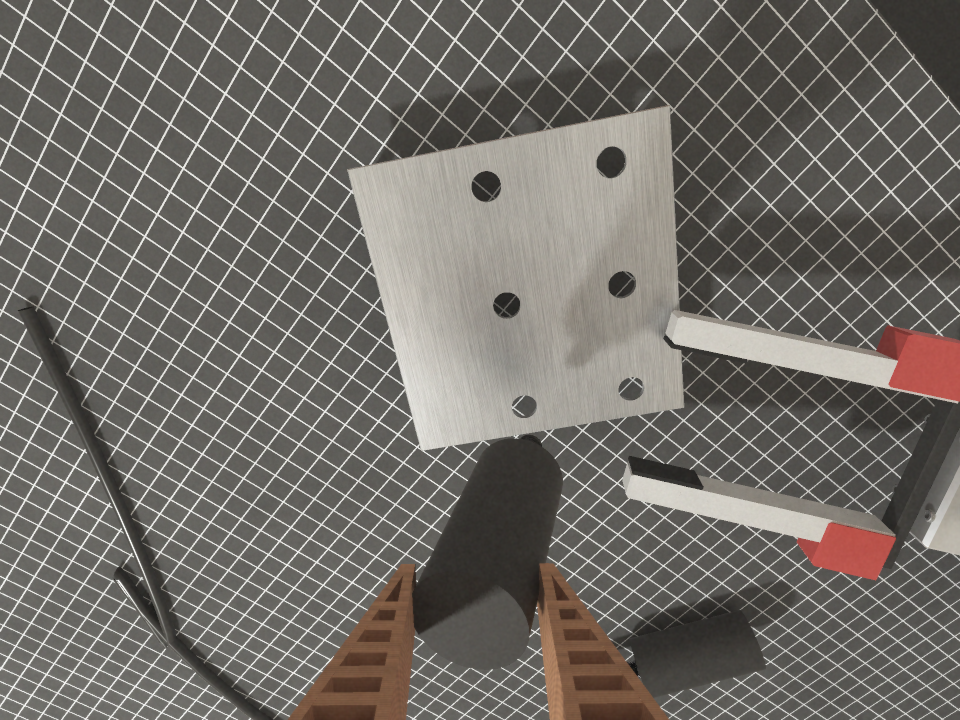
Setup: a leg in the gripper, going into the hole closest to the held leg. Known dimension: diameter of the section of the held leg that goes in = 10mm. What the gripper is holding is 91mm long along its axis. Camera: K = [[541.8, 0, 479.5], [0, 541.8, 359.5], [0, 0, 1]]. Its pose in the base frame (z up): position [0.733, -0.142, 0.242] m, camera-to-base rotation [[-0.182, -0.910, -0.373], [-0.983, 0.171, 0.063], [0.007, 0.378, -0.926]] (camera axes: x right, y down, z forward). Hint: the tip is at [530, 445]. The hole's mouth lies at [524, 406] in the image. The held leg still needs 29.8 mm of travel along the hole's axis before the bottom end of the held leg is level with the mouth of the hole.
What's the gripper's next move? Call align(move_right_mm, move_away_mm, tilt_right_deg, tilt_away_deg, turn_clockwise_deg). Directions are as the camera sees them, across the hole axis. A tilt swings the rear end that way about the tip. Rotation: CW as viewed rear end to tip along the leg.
align(0.4, -1.7, 15, 4, 0)
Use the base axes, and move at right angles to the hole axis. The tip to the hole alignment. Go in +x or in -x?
+x
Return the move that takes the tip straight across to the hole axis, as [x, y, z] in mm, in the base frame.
[1.8, -0.4, 0.0]
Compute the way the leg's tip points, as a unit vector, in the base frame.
[-0.07, -0.26, -0.96]
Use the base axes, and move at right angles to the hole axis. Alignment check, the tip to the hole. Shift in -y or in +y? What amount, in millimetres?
-y, 0.4 mm
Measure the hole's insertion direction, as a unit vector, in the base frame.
[0.00, 0.00, -1.00]
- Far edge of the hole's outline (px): [526, 417]
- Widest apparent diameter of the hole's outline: 25 px
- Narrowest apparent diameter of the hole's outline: 22 px
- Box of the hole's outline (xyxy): [511, 395, 537, 418]
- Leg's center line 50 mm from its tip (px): [503, 521]
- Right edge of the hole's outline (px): [536, 404]
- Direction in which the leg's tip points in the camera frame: [0.26, -0.35, 0.90]
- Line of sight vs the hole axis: 28°
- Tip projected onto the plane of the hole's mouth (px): [524, 410]
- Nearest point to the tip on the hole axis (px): [530, 441]
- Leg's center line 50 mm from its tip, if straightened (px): [545, 528]
